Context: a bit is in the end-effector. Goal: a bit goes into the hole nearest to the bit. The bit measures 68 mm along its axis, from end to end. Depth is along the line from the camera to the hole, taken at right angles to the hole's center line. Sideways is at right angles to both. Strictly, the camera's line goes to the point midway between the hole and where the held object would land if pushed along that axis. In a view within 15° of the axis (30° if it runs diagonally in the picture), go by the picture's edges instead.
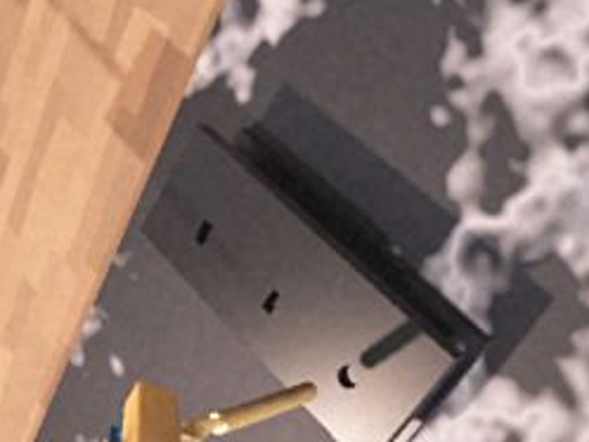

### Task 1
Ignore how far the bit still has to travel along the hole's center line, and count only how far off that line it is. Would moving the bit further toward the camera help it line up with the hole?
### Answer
Yes
